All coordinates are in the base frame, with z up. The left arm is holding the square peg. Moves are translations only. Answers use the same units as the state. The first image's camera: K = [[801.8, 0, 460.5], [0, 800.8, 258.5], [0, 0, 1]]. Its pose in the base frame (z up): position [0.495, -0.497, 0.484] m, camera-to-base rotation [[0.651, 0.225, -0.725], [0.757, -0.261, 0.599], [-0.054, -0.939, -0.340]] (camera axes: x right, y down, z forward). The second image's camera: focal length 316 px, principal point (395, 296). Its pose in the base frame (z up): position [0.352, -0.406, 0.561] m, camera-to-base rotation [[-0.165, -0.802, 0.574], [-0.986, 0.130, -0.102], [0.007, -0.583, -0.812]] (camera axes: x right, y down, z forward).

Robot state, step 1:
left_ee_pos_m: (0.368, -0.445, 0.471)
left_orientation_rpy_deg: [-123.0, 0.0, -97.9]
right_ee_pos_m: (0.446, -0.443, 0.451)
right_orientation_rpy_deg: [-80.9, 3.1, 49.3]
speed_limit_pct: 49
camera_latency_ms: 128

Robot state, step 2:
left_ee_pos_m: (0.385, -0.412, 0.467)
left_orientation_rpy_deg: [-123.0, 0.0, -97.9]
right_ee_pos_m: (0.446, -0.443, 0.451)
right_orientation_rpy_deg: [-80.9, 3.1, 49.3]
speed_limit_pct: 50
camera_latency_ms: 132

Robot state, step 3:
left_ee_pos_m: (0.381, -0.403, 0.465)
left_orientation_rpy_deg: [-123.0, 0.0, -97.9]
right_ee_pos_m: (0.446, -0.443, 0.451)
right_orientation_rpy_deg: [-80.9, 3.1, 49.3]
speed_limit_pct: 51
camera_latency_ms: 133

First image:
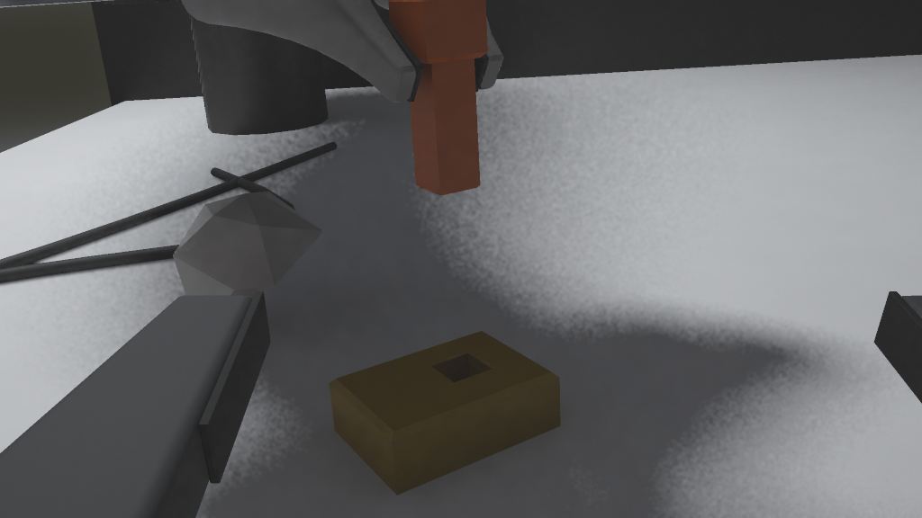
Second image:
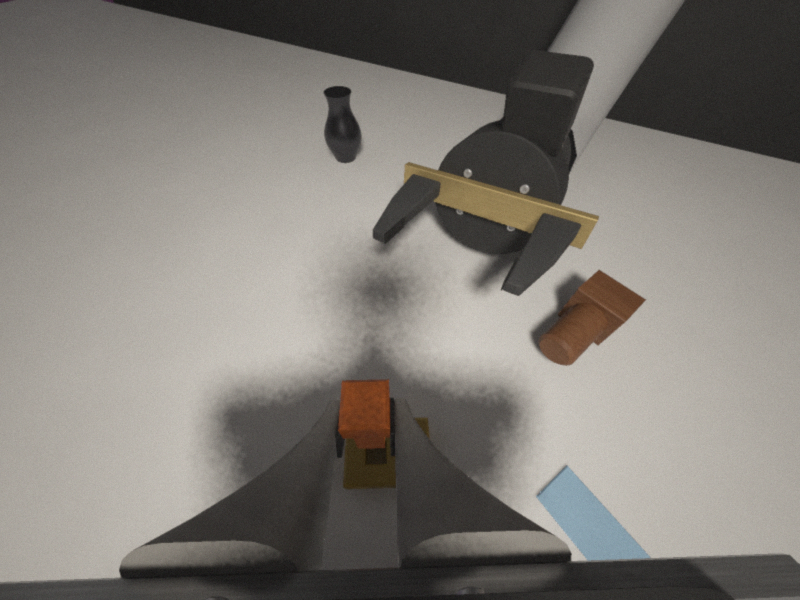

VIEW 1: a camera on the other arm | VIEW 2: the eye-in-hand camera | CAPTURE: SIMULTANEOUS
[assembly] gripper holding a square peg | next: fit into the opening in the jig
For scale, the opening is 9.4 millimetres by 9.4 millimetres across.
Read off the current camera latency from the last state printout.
133 ms

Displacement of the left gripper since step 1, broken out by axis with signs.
(0.013, 0.042, -0.006)

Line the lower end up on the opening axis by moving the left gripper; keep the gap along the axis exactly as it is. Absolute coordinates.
(0.382, -0.403, 0.465)

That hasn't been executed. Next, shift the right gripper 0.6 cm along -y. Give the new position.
(0.446, -0.449, 0.451)
